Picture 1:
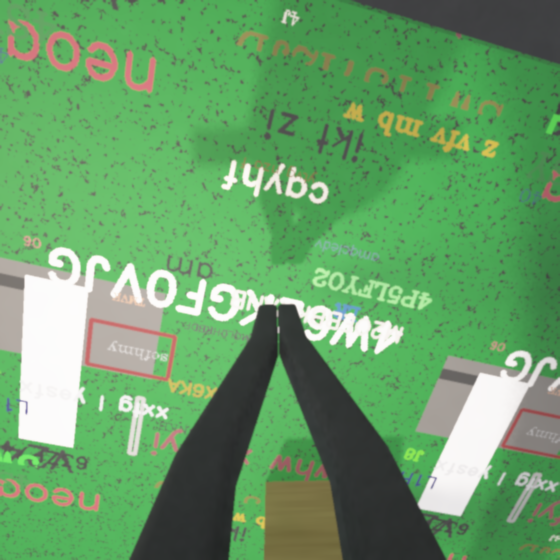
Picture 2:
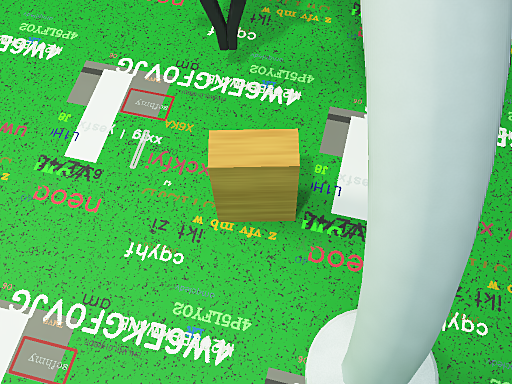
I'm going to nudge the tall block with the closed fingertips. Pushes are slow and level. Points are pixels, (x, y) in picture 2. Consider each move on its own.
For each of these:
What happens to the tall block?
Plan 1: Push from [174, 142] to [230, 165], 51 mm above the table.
It slides along with almost no turn.
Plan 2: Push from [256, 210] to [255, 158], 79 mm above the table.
It starts to tip over.
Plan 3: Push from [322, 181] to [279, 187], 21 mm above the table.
It slides along with almost no turn.
